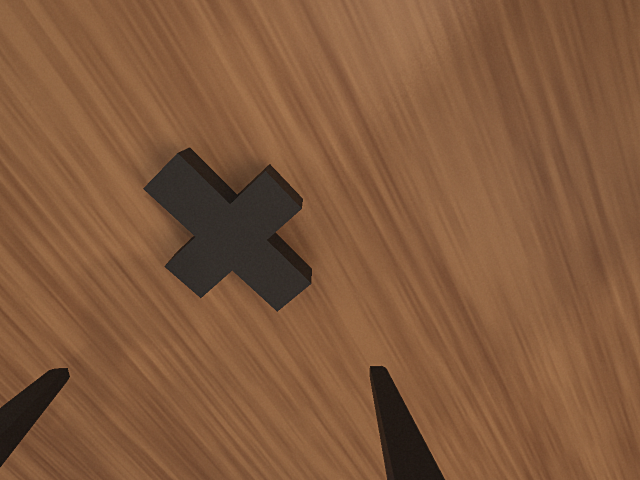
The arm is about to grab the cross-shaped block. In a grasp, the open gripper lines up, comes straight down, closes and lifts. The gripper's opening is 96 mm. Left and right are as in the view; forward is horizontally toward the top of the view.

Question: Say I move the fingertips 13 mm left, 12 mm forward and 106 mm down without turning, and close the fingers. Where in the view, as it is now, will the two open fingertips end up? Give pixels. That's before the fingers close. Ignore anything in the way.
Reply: [151, 229] and [323, 228]

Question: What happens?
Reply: It's held firmly, and lifts cleanly.

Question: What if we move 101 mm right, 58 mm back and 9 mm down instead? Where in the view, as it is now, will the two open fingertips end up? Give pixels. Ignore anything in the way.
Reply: [373, 475] and [615, 473]

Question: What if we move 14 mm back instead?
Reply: [78, 407] and [367, 404]

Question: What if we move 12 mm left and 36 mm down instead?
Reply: [90, 313] and [329, 311]

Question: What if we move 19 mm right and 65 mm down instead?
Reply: [188, 280] and [391, 279]

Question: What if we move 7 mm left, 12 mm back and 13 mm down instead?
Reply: [77, 375] and [344, 373]

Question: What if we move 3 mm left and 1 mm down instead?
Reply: [61, 370] and [359, 368]

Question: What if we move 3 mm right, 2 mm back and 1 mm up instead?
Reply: [76, 381] and [377, 378]

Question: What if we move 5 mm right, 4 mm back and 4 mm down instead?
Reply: [92, 374] and [382, 371]
